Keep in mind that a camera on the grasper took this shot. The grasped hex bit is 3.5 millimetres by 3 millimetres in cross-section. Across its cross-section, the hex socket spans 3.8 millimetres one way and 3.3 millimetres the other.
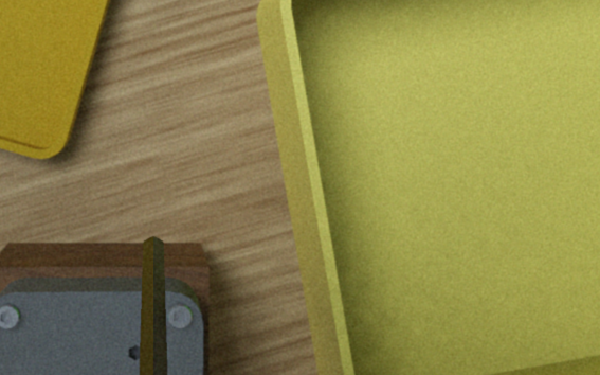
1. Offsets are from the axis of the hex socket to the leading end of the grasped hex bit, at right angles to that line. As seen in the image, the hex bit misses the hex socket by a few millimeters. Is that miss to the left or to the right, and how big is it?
To the right, 4 mm

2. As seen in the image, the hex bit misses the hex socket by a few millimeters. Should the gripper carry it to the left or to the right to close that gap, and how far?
To the left, 4 mm

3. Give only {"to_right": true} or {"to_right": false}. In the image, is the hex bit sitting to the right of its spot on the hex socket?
{"to_right": true}

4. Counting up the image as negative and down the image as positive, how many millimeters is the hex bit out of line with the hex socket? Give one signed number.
-39 mm

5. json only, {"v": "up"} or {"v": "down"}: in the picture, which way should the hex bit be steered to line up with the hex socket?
{"v": "down"}

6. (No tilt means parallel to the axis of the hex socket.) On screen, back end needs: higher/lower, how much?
Higher, 11°

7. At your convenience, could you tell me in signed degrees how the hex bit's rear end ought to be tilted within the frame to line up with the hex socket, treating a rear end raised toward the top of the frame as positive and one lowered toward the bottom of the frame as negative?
+11°
